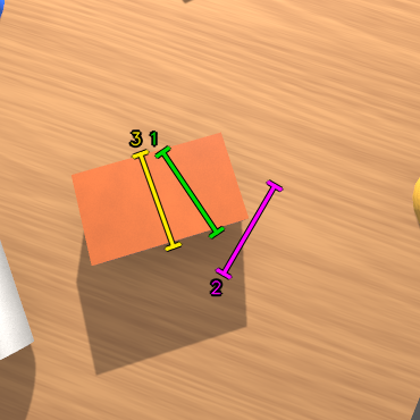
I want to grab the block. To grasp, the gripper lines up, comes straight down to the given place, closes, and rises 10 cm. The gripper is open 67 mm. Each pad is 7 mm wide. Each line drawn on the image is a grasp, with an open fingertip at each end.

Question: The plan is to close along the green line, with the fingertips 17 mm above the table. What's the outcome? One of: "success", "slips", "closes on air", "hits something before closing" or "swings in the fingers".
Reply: success
